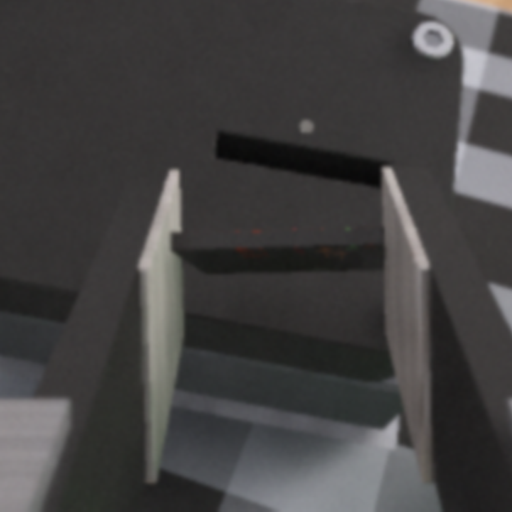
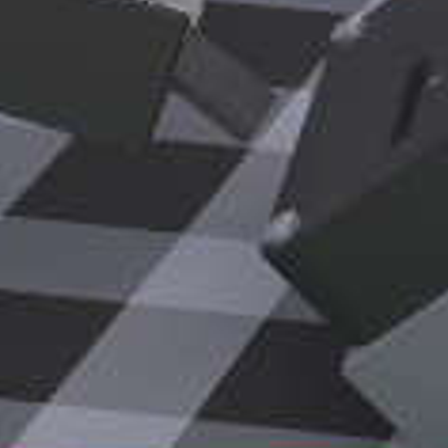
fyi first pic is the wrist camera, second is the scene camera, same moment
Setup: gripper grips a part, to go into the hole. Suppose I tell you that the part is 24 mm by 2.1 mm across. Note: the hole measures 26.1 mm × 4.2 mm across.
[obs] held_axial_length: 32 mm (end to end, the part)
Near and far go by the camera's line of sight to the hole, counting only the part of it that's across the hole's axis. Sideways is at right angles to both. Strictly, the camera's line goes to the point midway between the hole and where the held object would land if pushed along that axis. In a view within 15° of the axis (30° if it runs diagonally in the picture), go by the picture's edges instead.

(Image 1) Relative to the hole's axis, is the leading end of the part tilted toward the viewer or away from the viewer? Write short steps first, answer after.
Leading end at (294, 264)
30 mm back along its center line: (277, 240)
If it were straight, that would be at (321, 193)
The difference has a component of 56.6 px toward the viewer
At about 8.49 px/mm, that's 56.6 / 8.49 = 6.7 mm
Its tail end leans asin(6.7 / 30) = 13° that way, so its leading end points away from the viewer
Answer: away
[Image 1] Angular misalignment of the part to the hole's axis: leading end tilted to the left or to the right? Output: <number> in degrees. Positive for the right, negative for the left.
6
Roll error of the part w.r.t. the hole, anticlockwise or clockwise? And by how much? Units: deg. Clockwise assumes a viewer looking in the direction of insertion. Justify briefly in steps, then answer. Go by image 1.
Across its leading end, its midline runs from (206, 266) to (385, 262)
Matched to the hole, that would run from (207, 250) to (384, 279)
So it's rolled about 10° anticlockwise
Answer: anticlockwise, 10°
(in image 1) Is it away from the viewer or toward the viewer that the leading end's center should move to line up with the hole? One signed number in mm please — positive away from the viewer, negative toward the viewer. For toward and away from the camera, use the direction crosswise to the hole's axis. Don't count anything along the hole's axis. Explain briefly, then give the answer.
Image 1: leading end at (294, 264), hole at (301, 159)
Image 2: leading end at (261, 120), hole at (408, 101)
Let g be the gap along the axis, d the offset away from image 1's camera, and s the offset to the right in image 1
s ≈ 3.8 mm
In image 1 it looks -13.5 mm out along the axis: 0.35 g + 0.94 d - 0.03 s = -13.5
In image 2 it looks 12.4 mm out along the axis: 0.96 g - 0.15 d - 0.23 s = 12.4
Solving: g = 11.0 mm, d = -18.3 mm
Answer: 18.3
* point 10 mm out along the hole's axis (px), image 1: (309, 136)
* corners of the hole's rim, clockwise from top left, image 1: (217, 131), (390, 162), (387, 189), (213, 157)
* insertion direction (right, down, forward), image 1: [-0.02, 0.50, 0.87]
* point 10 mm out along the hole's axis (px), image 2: (363, 53)
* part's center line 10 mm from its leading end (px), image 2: (207, 77)
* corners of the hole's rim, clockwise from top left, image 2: (410, 69), (431, 54), (407, 135), (385, 151)
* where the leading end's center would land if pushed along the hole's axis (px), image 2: (310, 171)
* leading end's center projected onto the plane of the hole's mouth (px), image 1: (287, 285)
